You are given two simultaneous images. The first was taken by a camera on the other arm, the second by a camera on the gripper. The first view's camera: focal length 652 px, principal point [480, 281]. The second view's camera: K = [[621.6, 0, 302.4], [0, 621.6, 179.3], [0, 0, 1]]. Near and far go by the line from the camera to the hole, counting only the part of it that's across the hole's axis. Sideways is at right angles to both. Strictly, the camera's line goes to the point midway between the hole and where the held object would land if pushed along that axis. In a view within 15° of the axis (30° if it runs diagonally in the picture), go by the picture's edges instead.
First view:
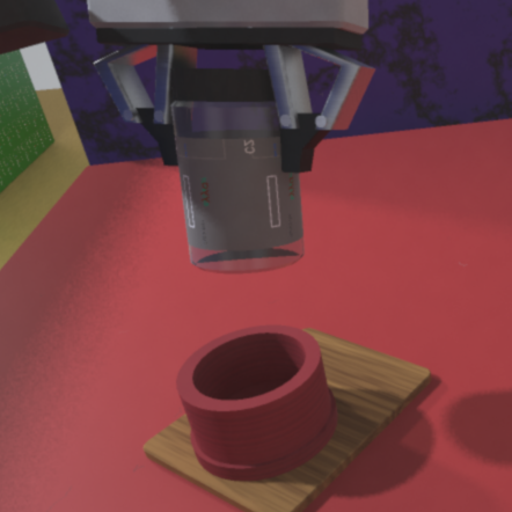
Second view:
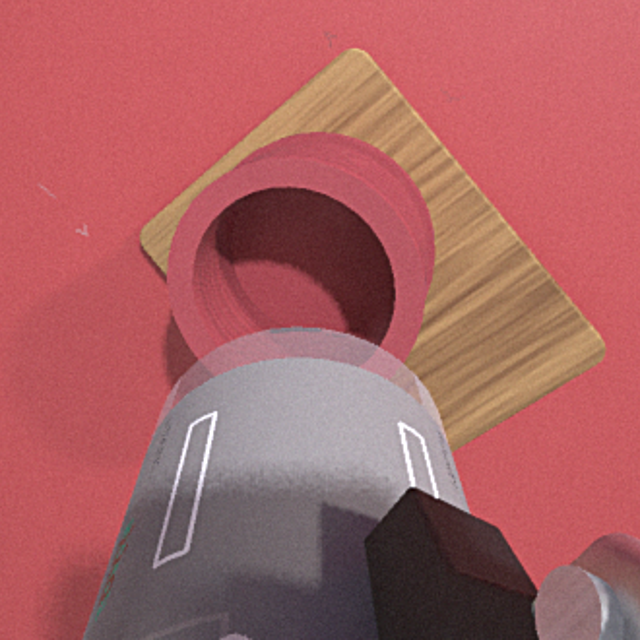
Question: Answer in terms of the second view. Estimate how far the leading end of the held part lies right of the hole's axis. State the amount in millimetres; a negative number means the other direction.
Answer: 15.3
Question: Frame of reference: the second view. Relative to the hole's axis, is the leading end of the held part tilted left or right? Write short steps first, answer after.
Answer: Leading end at [299, 445]
20 mm back along its center line: [298, 550]
If it were straight, that would be at [268, 532]
The difference has a component of 35.2 px right
At about 7.49 px/mm, that's 35.2 / 7.49 = 4.7 mm
Its rear end leans asin(4.7 / 20) = 14° that way, so its leading end points left
Final answer: Left
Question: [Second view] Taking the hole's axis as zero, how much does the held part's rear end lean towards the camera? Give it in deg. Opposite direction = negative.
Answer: -2
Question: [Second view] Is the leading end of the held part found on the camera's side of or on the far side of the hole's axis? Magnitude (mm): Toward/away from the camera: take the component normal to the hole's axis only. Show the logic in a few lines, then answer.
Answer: The second view: leading end at [299, 445], hole at [290, 289]
The first view: leading end at [249, 259], hole at [250, 364]
Let g be the gap along the axis, d the offset away from the second view's camera, and s the offset to the right in the second view
s ≈ 15.3 mm
In the second view it looks 20.6 mm out along the axis: 0.41 g + 0.91 d - 0.11 s = 20.6
In the first view it looks 44.2 mm out along the axis: 0.83 g - 0.29 d + 0.48 s = 44.2
Solving: g = 45.8 mm, d = 3.9 mm
Final answer: 3.9 mm to the far side
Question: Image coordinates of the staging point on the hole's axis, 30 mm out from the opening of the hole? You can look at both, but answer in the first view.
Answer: [234, 308]
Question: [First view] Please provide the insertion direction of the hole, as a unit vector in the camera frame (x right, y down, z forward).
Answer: [0.04, 0.86, 0.51]
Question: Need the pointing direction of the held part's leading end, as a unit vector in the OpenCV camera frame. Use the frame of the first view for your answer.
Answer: [-0.01, 0.96, 0.29]
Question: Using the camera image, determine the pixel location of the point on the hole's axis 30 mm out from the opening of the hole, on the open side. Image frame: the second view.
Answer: [255, 342]
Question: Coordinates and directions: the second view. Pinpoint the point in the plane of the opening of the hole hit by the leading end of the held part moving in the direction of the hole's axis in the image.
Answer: [340, 332]
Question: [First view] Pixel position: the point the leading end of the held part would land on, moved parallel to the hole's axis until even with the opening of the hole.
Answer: [270, 344]
